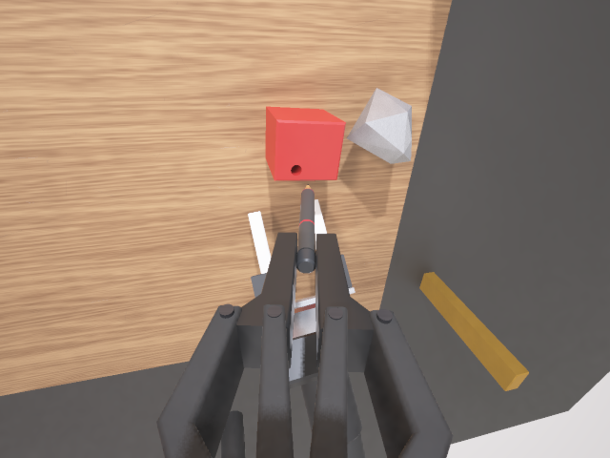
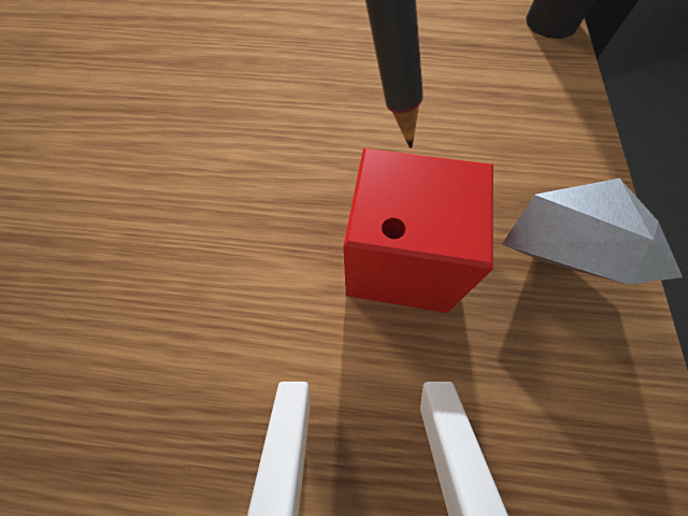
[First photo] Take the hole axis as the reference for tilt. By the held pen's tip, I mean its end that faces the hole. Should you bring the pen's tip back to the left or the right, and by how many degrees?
The left, 15°
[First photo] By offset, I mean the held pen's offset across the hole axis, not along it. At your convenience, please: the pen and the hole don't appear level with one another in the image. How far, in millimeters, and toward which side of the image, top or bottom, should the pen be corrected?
Toward the bottom, 4 mm
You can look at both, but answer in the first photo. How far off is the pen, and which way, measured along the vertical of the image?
4 mm toward the top
